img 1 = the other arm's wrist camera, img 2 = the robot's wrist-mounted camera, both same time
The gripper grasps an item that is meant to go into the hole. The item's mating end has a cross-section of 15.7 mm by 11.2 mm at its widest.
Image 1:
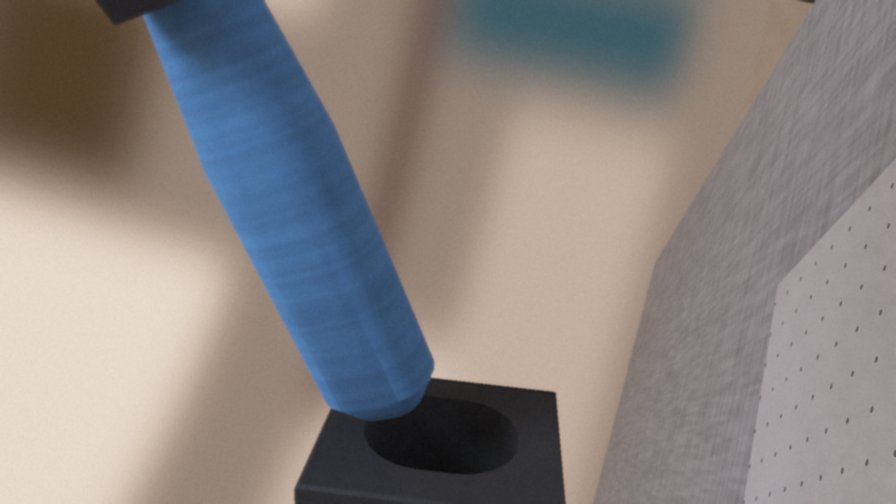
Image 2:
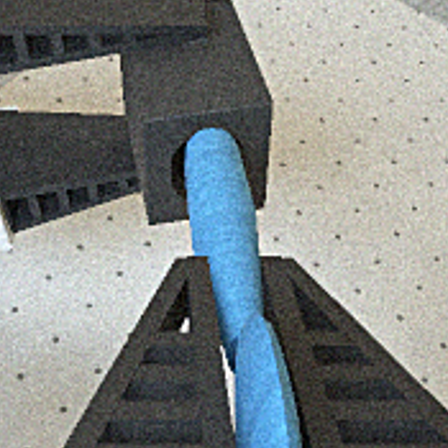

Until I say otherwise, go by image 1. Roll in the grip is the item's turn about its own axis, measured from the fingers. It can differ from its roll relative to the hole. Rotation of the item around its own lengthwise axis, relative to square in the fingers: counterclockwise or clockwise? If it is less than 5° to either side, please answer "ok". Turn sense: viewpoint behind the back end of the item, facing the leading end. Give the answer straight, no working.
ok
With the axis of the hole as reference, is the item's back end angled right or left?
Left
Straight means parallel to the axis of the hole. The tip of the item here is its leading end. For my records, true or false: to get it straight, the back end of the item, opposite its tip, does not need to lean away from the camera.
False
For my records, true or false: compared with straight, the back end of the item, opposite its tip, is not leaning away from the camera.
True
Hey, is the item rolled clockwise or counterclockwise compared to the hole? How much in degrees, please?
Clockwise, 4.4°
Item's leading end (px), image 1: [390, 401]
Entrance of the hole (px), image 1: [441, 431]
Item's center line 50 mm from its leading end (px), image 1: [218, 40]
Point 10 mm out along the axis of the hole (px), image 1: [447, 368]
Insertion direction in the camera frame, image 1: [-0.07, 0.93, 0.36]
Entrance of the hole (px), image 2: [208, 168]
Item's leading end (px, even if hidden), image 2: [210, 157]
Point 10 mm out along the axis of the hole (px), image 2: [217, 199]
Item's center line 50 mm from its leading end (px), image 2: [230, 266]
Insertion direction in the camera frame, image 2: [-0.16, -0.72, 0.68]
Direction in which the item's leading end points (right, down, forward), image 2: [0.00, -0.42, 0.91]
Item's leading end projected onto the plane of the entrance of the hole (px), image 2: [206, 144]
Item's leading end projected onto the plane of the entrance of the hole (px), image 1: [388, 427]
